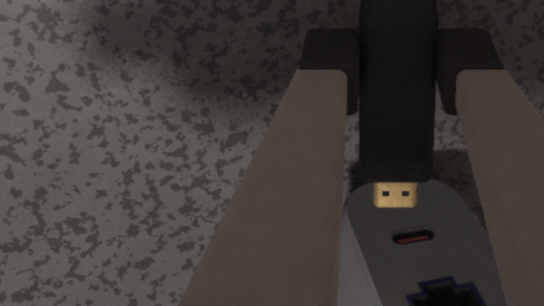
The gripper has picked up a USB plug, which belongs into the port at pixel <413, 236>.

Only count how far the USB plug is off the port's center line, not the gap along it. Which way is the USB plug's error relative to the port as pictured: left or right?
Left
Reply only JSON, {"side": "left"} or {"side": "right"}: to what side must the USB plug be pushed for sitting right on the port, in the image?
{"side": "right"}
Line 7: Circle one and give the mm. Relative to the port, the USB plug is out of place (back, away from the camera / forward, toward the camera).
Forward, toward the camera, 5.7 mm
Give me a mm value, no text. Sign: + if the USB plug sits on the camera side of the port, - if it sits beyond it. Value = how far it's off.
5.7
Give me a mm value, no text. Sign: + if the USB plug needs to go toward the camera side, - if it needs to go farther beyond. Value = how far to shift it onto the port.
-5.7
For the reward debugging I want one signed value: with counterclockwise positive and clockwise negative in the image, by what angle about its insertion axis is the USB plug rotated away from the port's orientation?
-17°
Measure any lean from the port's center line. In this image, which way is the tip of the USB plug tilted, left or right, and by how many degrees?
Right, 5 degrees
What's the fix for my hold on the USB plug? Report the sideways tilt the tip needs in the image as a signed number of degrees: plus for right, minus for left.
-5°
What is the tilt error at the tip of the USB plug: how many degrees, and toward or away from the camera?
2° toward the camera
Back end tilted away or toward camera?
away
